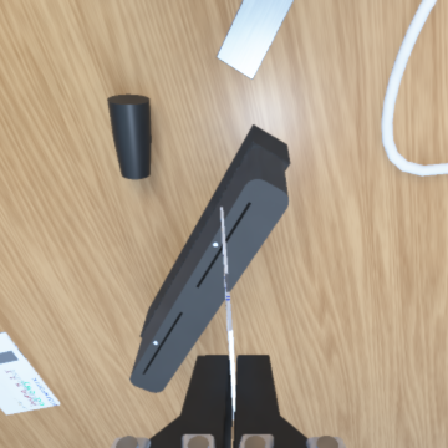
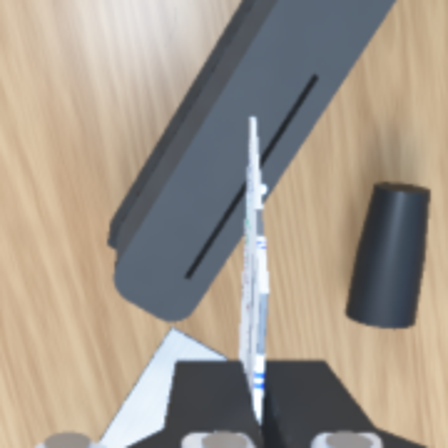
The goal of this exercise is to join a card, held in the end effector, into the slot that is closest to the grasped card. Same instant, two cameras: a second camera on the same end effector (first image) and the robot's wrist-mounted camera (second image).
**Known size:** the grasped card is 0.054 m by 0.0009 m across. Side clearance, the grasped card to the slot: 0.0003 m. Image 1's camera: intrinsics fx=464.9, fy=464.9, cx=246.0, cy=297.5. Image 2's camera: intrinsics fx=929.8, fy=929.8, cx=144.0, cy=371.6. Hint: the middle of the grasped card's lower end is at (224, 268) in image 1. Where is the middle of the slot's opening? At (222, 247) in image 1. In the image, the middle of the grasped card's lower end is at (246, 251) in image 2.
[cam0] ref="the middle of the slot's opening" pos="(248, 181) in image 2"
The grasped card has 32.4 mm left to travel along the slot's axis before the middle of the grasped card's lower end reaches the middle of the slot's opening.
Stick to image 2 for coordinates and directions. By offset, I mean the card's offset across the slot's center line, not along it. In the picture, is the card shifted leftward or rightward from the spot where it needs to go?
It's shifted leftward.

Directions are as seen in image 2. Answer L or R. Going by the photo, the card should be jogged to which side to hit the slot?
R

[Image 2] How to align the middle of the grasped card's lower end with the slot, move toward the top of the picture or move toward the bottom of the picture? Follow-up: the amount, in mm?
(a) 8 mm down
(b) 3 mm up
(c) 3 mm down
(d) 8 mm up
d

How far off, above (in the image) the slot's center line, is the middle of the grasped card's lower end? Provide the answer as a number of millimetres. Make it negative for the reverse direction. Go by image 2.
-8

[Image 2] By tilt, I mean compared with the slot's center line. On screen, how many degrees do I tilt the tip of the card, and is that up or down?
6°, down

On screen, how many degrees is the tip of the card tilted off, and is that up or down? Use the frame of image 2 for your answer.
6°, up

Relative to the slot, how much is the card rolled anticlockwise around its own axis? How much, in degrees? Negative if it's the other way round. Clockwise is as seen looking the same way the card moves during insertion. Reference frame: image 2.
31

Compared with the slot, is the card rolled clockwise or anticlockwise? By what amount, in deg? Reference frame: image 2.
31° anticlockwise
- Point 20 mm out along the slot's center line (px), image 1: (219, 269)
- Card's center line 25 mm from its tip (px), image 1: (227, 298)
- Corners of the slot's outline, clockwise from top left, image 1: (247, 203), (250, 204), (199, 286), (196, 285)
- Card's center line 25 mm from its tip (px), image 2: (247, 300)
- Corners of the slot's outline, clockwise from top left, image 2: (311, 76), (317, 80), (191, 277), (185, 274)
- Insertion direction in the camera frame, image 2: [0.00, -0.37, 0.93]
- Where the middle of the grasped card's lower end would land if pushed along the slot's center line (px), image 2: (232, 217)
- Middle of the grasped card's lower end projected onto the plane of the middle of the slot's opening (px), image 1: (228, 232)
